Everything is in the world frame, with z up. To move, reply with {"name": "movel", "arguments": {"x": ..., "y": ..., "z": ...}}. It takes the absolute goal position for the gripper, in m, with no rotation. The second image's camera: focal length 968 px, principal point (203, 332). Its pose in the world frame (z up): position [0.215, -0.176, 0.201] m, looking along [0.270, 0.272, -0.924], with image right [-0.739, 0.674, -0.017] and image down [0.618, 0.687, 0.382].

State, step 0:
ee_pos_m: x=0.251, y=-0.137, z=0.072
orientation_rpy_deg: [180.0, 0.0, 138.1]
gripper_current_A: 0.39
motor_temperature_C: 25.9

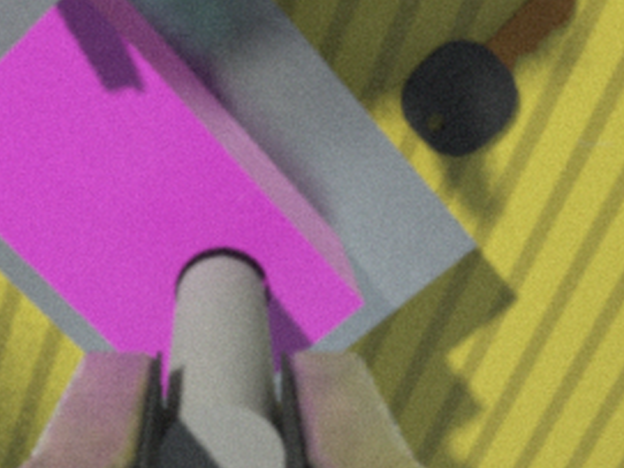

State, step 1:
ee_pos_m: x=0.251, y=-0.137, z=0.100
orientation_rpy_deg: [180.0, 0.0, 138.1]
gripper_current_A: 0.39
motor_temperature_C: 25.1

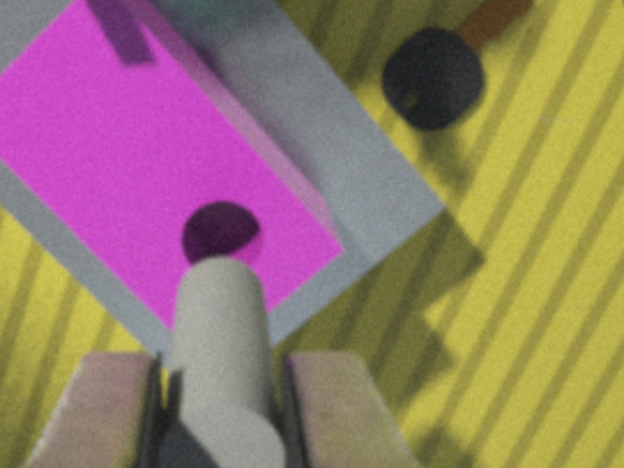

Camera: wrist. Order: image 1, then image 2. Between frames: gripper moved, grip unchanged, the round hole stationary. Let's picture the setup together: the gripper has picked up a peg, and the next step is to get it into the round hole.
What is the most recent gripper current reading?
0.39 A

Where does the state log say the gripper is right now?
x=0.251, y=-0.137, z=0.100
